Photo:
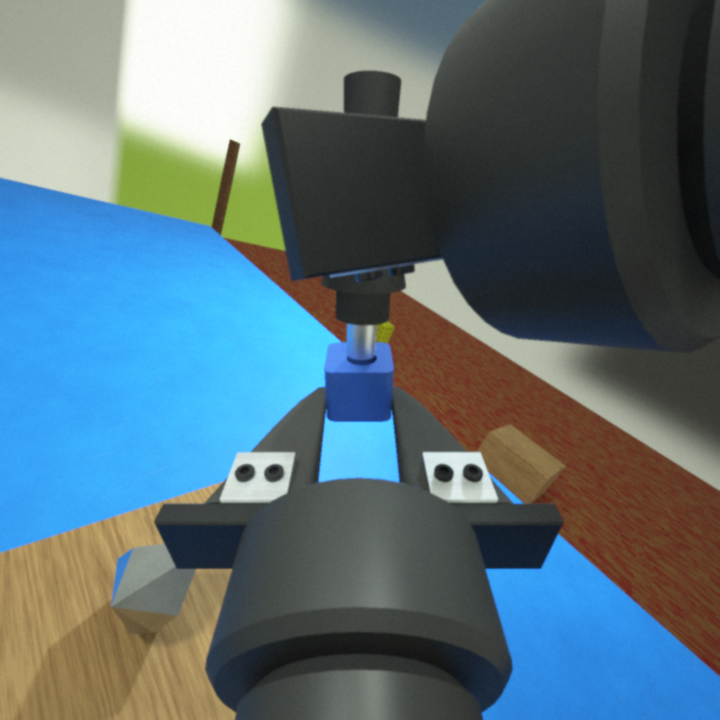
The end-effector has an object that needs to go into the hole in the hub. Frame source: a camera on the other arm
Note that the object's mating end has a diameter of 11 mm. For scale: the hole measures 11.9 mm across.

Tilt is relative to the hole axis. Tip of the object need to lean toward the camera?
No

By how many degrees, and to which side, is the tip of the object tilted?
2° to the left

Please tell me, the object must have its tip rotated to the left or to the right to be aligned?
To the right.
